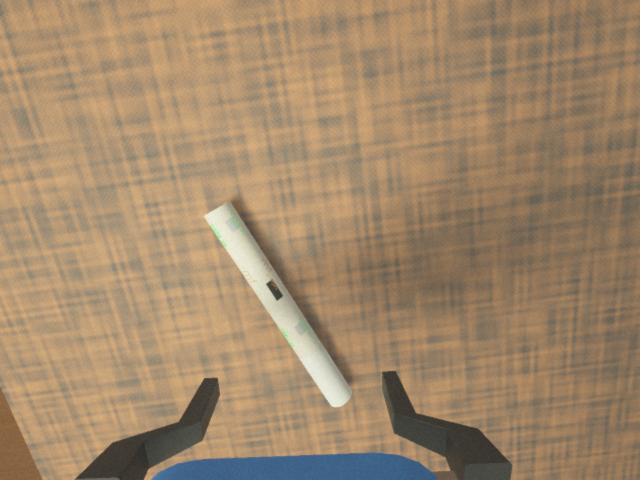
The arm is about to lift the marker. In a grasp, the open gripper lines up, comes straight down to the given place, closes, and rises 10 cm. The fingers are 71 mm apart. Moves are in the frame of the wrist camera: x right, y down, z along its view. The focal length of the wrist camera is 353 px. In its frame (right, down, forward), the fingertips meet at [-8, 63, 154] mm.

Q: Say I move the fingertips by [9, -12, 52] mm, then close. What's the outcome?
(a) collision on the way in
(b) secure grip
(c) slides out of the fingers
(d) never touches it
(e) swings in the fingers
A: c

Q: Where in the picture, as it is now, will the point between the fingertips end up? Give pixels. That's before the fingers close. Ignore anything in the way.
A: [321, 326]
